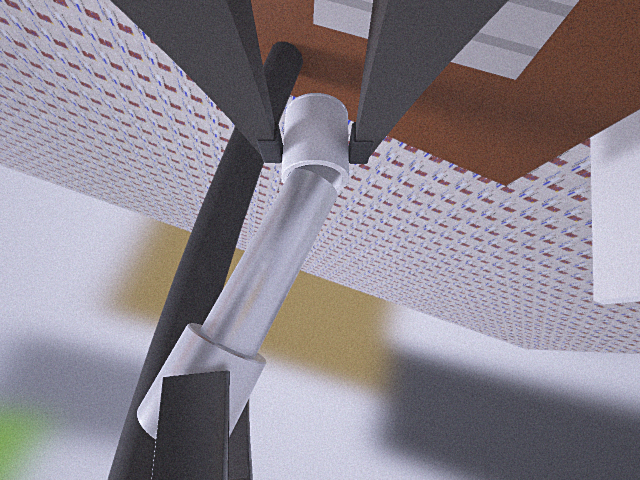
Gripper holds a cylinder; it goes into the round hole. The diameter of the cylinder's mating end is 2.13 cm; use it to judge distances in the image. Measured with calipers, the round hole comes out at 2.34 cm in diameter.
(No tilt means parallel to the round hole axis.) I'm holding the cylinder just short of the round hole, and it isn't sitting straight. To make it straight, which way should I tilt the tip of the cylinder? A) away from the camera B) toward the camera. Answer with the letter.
A
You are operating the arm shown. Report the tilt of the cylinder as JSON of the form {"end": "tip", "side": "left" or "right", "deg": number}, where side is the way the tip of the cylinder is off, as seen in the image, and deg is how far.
{"end": "tip", "side": "right", "deg": 25}
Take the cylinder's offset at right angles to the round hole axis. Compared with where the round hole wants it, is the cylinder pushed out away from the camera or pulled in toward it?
Pulled in
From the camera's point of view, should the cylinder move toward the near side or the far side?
Toward the far side.
